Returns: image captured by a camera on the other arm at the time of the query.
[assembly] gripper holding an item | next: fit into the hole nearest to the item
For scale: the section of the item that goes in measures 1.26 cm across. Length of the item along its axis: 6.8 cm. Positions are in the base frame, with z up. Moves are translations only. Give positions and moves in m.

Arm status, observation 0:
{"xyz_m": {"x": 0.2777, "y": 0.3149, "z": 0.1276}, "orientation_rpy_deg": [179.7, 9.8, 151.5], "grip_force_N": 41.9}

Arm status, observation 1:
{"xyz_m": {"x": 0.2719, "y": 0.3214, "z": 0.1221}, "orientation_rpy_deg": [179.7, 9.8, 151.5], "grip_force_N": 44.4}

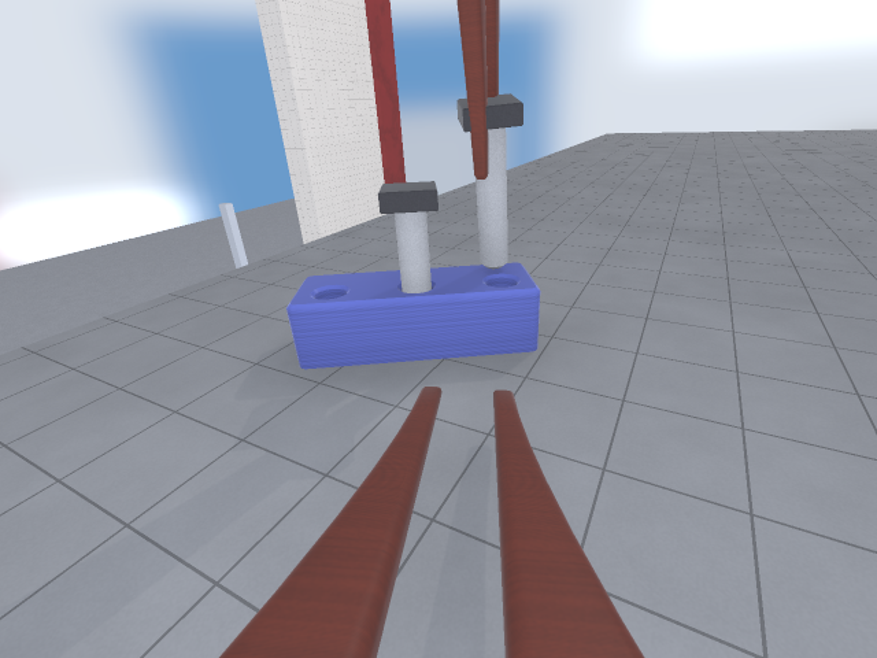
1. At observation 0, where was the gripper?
{"x": 0.2777, "y": 0.3149, "z": 0.1276}
